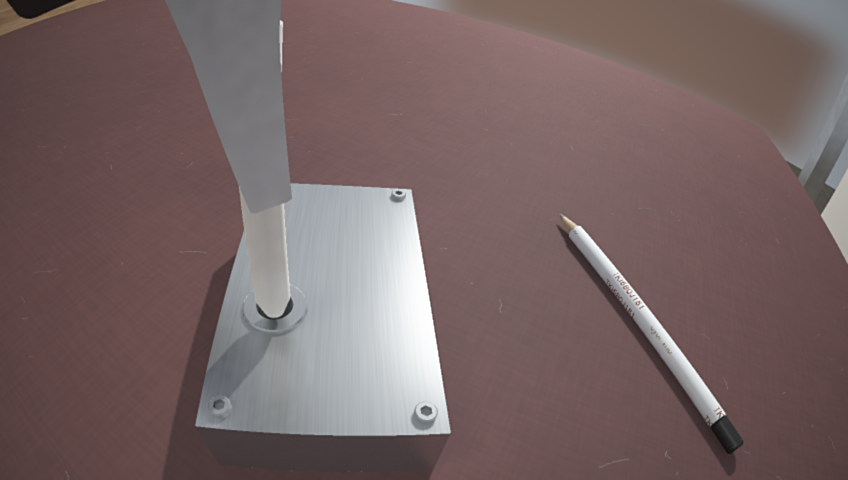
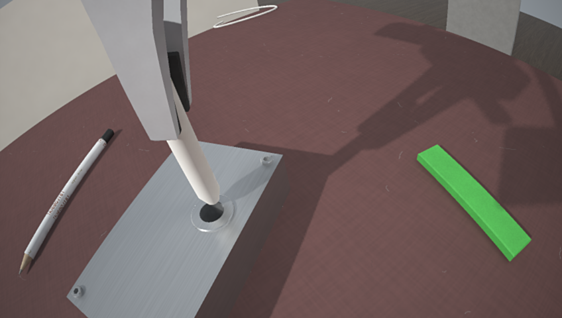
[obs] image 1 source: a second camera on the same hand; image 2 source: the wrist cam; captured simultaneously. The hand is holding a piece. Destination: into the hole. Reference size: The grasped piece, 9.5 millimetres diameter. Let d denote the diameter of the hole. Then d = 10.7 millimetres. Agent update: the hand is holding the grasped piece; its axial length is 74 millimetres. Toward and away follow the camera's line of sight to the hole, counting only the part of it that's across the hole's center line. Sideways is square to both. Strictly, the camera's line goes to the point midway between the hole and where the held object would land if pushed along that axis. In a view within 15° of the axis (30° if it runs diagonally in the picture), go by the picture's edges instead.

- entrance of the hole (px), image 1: [274, 305]
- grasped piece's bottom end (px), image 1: [274, 310]
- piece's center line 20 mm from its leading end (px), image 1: [267, 254]
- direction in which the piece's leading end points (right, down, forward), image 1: [-0.15, 0.77, 0.62]
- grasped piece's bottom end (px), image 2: [213, 199]
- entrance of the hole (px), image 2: [211, 211]
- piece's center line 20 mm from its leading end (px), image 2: [195, 165]
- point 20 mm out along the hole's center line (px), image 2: [193, 178]
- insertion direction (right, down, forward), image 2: [0.17, 0.71, 0.69]
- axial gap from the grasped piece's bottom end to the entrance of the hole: 3 mm
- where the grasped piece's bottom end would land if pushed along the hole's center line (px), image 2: [215, 203]
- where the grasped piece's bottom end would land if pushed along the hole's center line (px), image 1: [275, 316]
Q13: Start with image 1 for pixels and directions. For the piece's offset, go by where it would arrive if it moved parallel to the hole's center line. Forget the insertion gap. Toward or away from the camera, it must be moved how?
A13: Away from the camera
